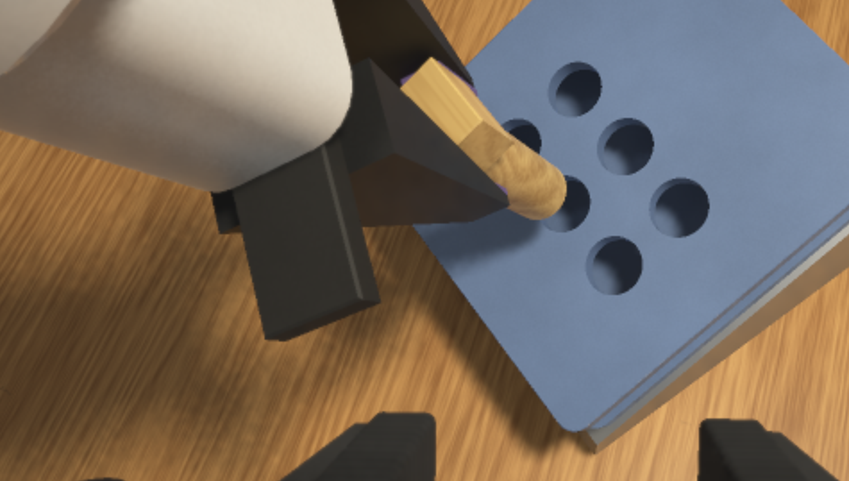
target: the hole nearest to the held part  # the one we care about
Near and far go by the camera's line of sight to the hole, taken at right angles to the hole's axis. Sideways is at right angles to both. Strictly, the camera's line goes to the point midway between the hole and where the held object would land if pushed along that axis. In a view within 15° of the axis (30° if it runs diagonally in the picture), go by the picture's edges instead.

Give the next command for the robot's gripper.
Move the held part 0.5 mm up in the image. Then slide it straight in.
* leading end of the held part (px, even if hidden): (540, 192)
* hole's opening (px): (562, 203)
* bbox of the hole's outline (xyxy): [536, 175, 590, 232]
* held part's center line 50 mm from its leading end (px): (472, 150)
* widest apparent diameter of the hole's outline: 58 px
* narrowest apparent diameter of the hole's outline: 53 px
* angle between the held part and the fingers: 0°
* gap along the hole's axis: 20.8 mm
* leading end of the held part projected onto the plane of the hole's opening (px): (562, 205)
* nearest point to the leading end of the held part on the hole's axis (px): (541, 190)
